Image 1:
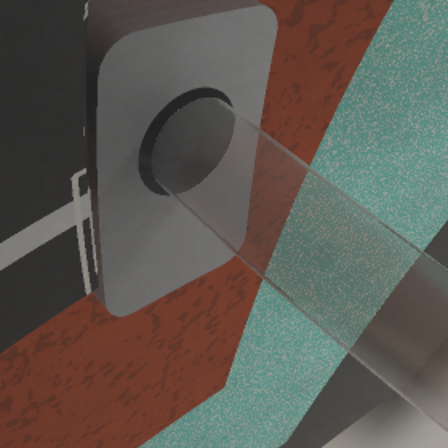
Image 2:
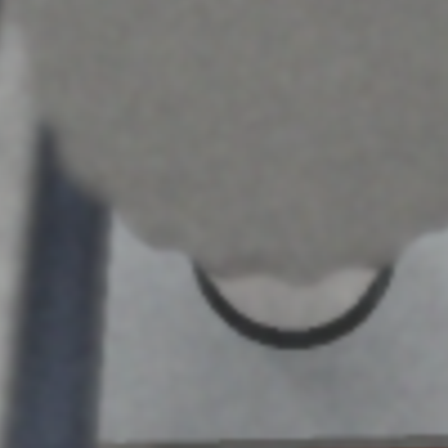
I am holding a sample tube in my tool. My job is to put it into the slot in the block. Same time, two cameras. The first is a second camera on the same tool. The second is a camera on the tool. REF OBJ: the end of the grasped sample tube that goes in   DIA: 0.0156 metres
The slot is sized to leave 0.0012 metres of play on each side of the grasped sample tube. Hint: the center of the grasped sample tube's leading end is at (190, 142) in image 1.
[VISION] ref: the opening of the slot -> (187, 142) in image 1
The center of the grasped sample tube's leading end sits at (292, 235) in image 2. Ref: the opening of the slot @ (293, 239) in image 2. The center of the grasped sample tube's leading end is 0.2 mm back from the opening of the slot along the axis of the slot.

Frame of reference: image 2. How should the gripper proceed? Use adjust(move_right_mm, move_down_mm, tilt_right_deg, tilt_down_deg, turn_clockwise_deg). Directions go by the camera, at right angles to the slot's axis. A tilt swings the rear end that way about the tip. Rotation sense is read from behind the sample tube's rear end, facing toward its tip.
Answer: adjust(0.1, 0.4, 0, 0, 0)
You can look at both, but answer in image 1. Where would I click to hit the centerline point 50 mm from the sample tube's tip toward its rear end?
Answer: (425, 333)
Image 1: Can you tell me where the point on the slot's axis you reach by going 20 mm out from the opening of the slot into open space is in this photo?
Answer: (265, 208)
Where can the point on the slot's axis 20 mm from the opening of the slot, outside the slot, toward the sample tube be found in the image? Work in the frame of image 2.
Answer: (293, 218)
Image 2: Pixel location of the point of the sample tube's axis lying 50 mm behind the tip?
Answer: (290, 163)
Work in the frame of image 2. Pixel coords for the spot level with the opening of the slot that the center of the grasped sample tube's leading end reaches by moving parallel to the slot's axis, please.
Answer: (292, 235)
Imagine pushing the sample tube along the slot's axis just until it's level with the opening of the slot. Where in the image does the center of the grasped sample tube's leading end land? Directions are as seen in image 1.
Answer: (189, 141)
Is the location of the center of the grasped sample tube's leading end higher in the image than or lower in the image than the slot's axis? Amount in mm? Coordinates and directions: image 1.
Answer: higher, 0.3 mm
